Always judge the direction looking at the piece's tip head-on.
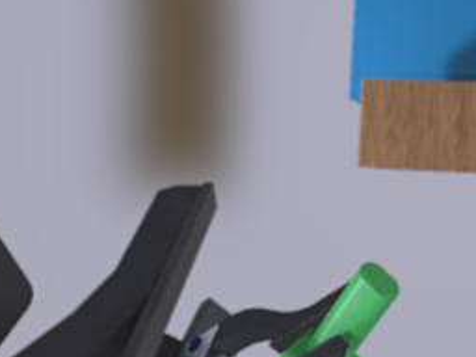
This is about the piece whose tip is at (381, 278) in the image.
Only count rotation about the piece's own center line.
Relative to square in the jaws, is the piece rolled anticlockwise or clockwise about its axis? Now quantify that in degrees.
24° clockwise
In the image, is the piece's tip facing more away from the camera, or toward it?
Toward
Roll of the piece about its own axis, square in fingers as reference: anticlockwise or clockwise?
Clockwise
